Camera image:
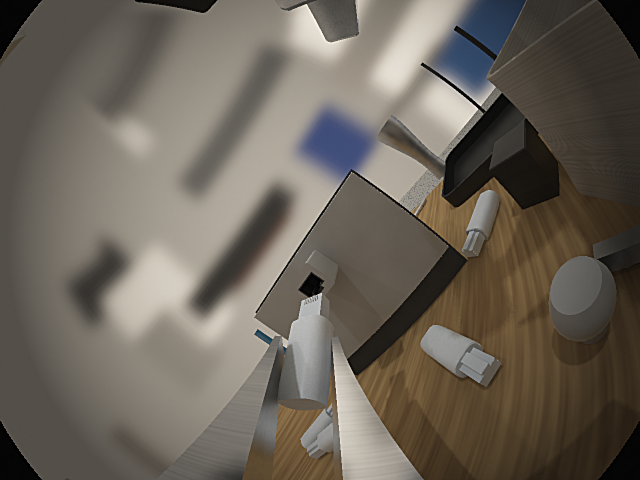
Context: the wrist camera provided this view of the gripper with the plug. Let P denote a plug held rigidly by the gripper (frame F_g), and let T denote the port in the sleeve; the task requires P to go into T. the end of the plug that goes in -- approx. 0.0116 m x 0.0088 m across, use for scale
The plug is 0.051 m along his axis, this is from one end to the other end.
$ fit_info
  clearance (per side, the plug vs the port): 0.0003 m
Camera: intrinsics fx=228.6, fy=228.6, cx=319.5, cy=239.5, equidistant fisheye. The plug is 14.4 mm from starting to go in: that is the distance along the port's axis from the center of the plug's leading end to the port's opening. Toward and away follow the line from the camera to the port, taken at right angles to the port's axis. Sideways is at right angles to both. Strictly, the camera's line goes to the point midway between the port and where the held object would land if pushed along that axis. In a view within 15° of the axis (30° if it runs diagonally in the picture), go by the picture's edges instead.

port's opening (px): (310, 285)
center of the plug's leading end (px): (315, 300)
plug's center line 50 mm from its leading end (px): (301, 403)
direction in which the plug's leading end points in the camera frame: [0.08, -0.53, 0.85]
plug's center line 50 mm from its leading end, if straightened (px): (285, 376)
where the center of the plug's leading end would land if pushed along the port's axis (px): (320, 288)

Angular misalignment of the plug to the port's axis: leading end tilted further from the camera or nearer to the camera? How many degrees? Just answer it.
nearer, 17 degrees

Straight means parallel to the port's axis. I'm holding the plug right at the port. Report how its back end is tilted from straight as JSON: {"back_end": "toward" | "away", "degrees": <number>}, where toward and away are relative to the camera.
{"back_end": "away", "degrees": 17}

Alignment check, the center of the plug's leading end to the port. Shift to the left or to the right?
left

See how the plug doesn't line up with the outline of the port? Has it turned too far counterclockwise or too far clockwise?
clockwise

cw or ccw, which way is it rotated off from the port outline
cw

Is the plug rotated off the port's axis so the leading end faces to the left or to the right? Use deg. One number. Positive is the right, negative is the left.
-10

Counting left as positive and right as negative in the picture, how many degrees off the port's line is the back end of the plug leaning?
-10°
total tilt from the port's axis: 20 degrees
